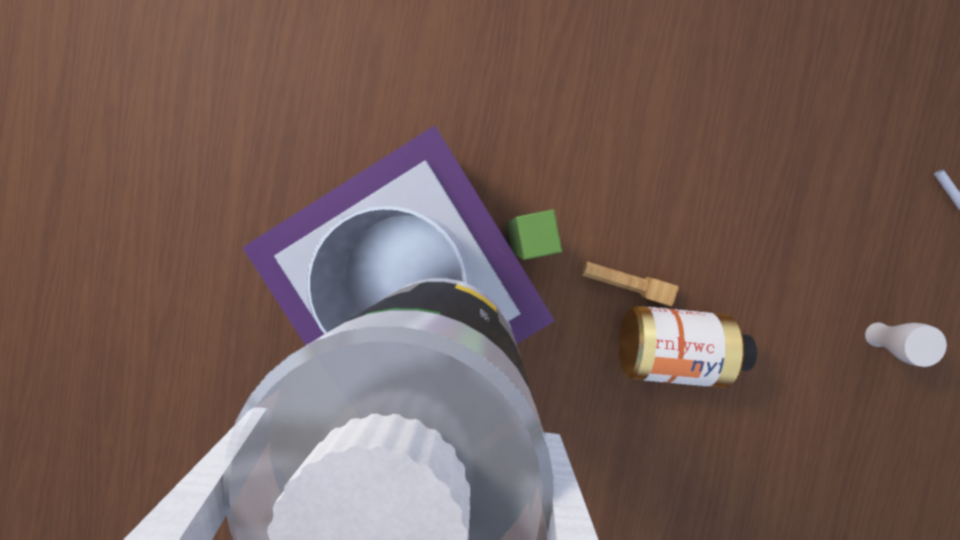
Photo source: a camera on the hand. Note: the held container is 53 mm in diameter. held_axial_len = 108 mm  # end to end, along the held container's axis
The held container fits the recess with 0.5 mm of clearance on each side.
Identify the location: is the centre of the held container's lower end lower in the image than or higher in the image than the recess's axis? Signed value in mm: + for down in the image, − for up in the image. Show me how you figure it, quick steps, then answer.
Leading end at (439,353), recess at (386,286)
Gap along the axis ≈ 2.2 mm
Pushed straight in, it lands at (440,351)
Its miss has a component of 65.1 px down in the image
Scale that way ≈ 2.81 px/mm
Offset = 65.1 / 2.81 = 23.2 mm
So: 23.2
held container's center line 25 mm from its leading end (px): (432,372)
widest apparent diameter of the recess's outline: 154 px
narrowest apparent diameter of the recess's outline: 151 px
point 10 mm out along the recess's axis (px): (380,289)
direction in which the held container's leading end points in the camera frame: [0.01, -0.07, 1.00]
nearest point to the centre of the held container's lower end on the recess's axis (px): (385,287)
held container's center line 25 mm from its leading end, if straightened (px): (432,372)
